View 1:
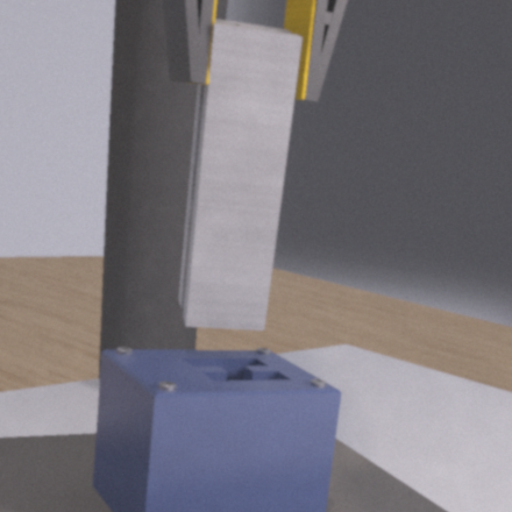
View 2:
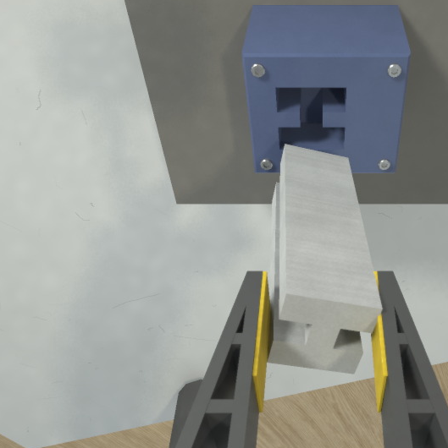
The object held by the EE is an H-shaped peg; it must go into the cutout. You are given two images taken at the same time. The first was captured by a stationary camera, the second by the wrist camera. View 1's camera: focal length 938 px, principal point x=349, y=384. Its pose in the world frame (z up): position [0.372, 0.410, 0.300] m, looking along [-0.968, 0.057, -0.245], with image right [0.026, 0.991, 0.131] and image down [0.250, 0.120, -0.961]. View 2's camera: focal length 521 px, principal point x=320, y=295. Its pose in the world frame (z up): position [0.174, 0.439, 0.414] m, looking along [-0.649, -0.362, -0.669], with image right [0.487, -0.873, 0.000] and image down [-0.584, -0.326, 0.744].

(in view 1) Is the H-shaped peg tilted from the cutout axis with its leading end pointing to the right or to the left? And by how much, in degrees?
left, 1°
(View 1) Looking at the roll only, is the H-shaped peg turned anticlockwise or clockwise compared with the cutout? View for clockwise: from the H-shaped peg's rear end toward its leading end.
clockwise
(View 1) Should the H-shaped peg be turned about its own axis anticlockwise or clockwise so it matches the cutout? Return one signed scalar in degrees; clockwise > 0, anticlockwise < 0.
-15
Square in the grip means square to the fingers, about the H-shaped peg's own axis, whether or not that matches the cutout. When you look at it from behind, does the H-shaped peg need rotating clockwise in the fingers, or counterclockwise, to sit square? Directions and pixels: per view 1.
counterclockwise
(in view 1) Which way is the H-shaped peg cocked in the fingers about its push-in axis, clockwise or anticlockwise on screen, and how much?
clockwise, 14°
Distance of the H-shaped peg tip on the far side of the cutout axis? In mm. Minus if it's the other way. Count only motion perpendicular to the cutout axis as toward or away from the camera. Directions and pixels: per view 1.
17.2
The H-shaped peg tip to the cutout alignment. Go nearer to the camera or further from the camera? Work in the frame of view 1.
nearer
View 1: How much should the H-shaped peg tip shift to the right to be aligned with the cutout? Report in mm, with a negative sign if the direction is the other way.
6.8
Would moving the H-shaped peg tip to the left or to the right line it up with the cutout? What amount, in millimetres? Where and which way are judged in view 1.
right, 6.8 mm
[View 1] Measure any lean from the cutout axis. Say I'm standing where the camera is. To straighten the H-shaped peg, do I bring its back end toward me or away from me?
Away
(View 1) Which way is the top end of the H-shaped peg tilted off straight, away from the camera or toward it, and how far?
Toward the camera, 9 degrees
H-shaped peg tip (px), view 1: x=220, y=314
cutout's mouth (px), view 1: x=236, y=368
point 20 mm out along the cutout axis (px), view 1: x=242, y=307
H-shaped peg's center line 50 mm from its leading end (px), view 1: x=236, y=163
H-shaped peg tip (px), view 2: x=309, y=180
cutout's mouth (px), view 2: x=311, y=120
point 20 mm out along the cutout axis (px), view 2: x=310, y=148
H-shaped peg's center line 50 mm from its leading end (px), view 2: x=315, y=251
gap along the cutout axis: 13.6 mm
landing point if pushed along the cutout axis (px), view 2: x=309, y=160
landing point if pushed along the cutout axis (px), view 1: x=216, y=354
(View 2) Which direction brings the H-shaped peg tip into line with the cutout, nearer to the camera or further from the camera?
nearer
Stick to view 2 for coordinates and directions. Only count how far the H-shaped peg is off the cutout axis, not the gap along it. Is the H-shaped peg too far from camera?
Yes
